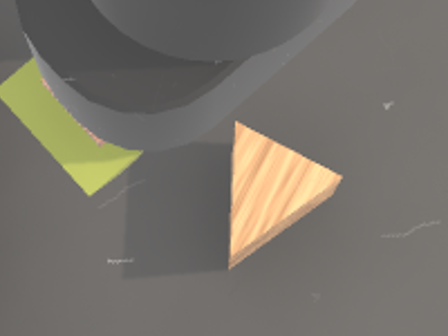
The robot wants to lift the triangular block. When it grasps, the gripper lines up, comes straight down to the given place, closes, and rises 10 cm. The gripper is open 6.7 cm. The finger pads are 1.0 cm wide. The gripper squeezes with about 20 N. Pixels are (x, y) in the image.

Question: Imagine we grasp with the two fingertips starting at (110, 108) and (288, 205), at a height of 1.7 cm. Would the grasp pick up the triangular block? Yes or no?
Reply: No
